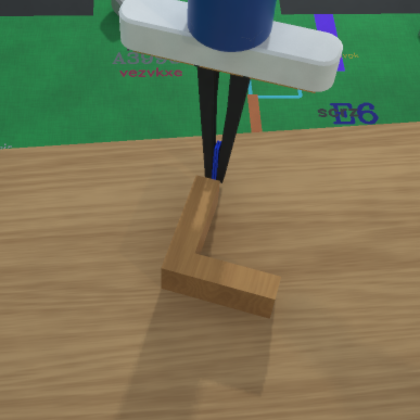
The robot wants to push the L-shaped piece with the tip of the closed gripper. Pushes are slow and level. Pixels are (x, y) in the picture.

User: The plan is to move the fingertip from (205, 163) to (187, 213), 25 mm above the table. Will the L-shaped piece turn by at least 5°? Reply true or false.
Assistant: true
